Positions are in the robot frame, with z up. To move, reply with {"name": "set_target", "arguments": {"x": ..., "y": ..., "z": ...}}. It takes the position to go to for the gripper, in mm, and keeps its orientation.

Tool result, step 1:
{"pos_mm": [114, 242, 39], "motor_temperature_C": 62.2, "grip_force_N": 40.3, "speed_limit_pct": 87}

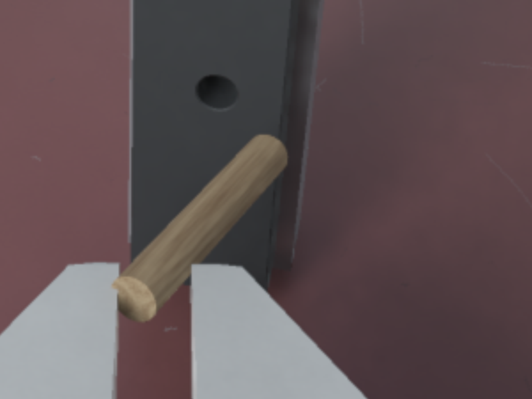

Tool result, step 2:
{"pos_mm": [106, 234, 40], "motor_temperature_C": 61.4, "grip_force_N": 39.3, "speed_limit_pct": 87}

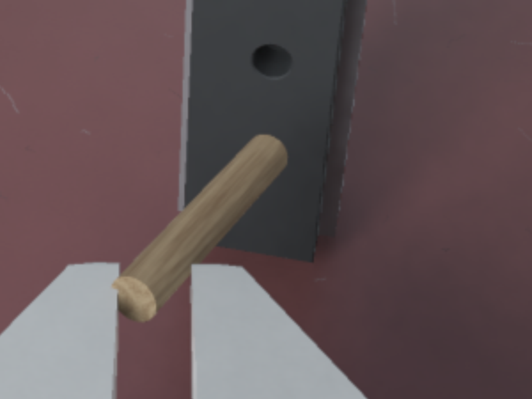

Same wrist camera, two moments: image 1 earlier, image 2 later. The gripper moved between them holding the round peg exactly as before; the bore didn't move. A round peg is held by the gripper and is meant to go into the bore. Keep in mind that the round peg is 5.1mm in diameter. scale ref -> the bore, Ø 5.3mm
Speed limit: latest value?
87%
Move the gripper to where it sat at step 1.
{"name": "set_target", "arguments": {"x": 114, "y": 242, "z": 39}}
